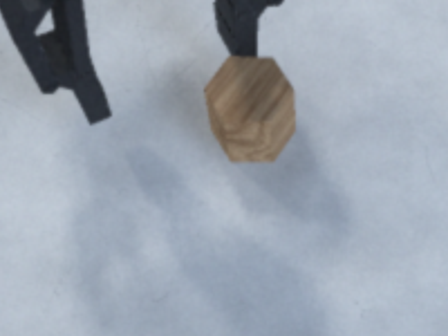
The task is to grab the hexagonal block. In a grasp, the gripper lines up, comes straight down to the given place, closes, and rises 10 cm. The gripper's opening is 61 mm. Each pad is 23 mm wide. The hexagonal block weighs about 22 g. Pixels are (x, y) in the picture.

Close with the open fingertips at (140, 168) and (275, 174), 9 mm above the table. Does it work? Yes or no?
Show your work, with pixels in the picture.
Way in: clear.
The fingers overlap it by 26 mm from their tips.
They only catch its edge, so the first finger pushes it aside.
Answer: No
